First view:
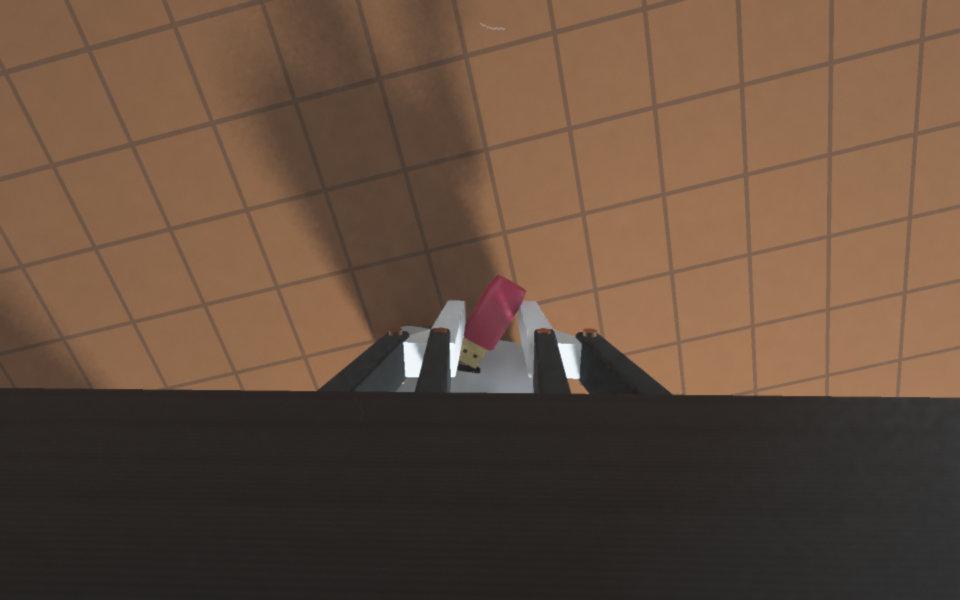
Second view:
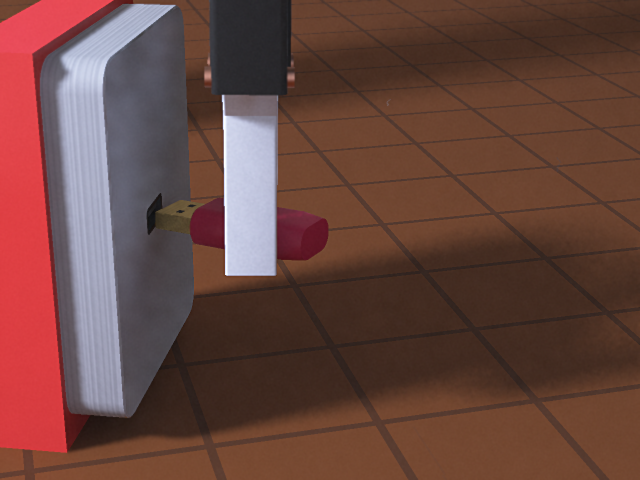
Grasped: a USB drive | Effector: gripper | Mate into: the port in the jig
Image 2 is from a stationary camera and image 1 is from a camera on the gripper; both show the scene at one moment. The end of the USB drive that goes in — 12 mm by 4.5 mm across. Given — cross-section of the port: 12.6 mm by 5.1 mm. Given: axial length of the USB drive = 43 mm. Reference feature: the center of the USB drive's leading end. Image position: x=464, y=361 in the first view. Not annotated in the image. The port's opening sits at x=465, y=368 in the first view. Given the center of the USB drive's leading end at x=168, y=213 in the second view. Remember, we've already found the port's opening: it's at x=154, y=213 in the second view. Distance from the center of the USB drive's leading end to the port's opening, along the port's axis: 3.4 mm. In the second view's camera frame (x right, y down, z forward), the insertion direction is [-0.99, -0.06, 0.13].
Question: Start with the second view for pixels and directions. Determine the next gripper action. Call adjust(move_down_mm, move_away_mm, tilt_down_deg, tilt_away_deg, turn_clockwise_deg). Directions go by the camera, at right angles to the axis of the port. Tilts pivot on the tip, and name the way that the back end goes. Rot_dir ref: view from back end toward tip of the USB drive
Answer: adjust(0.2, -0.9, -6, 19, -2)

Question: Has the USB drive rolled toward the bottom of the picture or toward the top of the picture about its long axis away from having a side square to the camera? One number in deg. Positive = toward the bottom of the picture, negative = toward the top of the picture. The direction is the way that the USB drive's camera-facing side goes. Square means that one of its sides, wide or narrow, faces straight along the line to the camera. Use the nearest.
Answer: 22

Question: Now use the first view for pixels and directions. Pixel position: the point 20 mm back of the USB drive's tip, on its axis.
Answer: x=485, y=326

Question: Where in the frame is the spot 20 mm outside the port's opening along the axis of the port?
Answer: x=472, y=328

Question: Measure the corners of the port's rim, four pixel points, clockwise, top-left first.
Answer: x=452, y=363, x=478, y=367, x=478, y=372, x=451, y=368

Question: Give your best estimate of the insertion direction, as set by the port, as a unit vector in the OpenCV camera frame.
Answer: [-0.17, 0.95, 0.26]

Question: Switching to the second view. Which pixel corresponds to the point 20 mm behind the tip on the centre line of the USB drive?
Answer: x=233, y=225

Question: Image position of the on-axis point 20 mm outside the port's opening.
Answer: x=229, y=217

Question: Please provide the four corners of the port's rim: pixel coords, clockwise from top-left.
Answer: x=160, y=196, x=161, y=214, x=148, y=231, x=147, y=213

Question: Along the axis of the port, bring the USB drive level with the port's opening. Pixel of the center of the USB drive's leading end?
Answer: x=155, y=213

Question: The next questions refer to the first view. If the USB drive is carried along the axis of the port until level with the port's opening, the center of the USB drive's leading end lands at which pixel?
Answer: x=463, y=367
